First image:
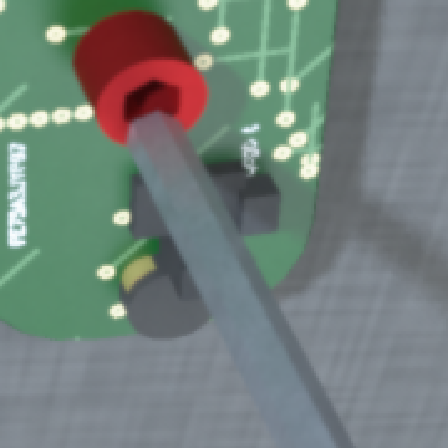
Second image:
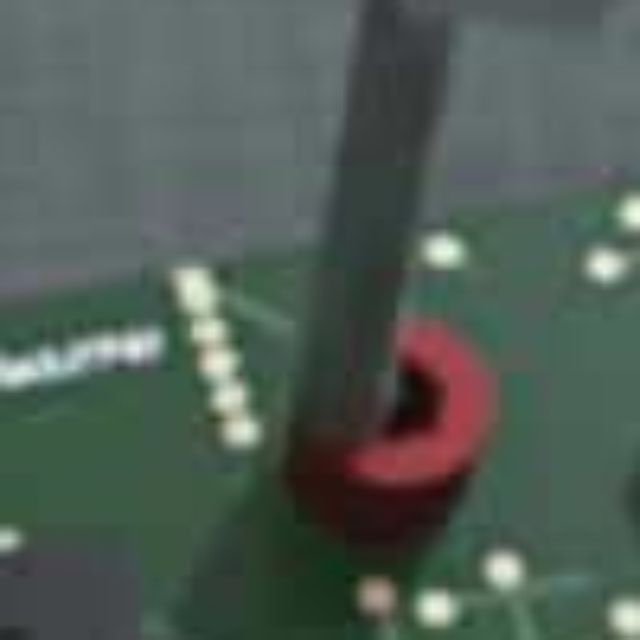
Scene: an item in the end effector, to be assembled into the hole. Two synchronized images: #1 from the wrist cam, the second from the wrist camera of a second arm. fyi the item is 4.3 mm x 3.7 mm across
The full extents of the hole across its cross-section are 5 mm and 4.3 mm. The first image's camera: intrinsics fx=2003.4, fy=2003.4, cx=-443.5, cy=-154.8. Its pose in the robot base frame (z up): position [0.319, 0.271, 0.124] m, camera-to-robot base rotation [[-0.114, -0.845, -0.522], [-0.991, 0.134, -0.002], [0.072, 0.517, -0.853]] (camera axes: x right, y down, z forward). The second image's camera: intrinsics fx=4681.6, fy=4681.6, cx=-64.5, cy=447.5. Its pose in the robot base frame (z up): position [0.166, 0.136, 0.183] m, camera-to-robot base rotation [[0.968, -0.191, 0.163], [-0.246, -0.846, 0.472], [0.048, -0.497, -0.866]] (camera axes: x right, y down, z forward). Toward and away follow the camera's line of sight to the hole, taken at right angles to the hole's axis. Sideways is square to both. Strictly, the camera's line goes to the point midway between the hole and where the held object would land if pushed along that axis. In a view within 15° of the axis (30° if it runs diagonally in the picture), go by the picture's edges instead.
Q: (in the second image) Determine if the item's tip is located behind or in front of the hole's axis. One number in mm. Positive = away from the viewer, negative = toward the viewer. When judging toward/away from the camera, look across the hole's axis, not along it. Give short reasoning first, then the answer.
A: The second image: tip at [342, 405], hole at [394, 397]
The first image: tip at [151, 130], hole at [151, 104]
Let g be the gap along the axis, d the offset away from the second image's camera, and s the offset to the right in the second image
s ≈ -2.1 mm
In the second image it looks -0.9 mm out along the axis: 0.52 g + 0.85 d + 0.01 s = -0.9
In the first image it looks 1.7 mm out along the axis: 0.69 g - 0.57 d - 0.45 s = 1.7
Solving: g = 0.2 mm, d = -1.1 mm
=> -1.1

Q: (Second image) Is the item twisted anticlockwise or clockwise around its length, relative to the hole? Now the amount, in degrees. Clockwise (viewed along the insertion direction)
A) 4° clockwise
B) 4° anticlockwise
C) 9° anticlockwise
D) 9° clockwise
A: D

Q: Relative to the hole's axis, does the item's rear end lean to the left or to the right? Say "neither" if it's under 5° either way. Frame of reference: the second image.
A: neither
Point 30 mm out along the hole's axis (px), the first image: [308, 406]
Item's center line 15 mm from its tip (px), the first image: [226, 274]
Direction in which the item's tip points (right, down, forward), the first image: [-0.10, -0.55, 0.83]
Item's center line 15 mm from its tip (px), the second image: [375, 228]
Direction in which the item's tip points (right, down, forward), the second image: [-0.01, 0.47, 0.88]
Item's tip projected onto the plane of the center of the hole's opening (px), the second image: [342, 407]
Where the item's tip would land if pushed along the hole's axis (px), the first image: [150, 128]

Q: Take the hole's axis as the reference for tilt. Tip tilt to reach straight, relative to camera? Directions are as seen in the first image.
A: 3° away from the camera.

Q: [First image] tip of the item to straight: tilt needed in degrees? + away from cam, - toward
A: +3°

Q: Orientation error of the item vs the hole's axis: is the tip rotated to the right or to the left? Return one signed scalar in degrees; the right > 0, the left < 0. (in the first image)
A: 0
